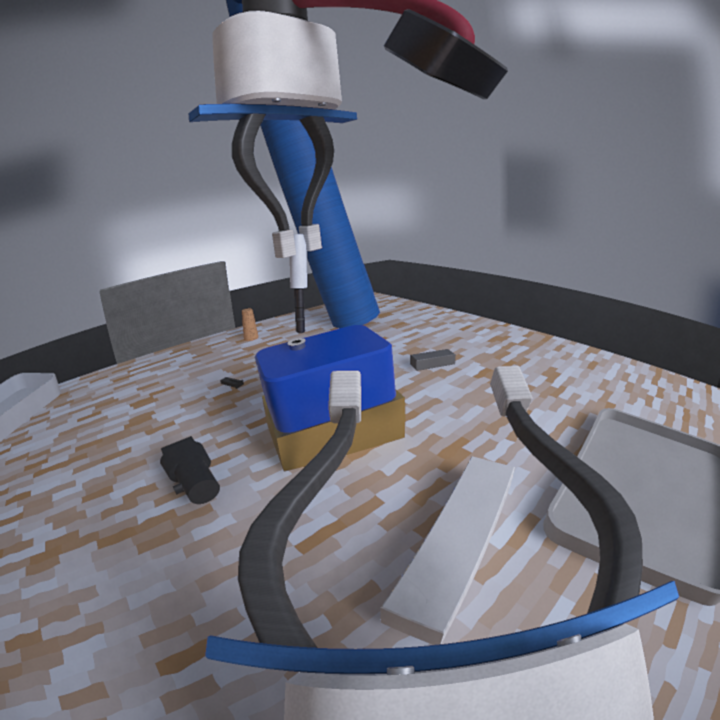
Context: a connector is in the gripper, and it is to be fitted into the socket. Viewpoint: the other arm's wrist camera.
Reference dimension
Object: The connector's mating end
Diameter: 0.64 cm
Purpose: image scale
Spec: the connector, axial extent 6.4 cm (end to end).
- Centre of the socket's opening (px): [296, 341]
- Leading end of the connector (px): [300, 332]
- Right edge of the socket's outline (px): [301, 340]
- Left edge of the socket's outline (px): [291, 342]
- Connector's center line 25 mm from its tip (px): [299, 294]
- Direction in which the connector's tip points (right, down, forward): [0.00, 0.95, 0.31]
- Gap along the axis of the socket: 6.0 mm
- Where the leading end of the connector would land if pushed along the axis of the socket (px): [302, 341]
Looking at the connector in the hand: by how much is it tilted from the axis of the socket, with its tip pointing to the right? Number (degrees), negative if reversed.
-8
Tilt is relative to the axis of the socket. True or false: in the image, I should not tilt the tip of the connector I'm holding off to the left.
True
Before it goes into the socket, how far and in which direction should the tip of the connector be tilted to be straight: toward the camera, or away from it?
6° away from the camera
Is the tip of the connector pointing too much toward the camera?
Yes
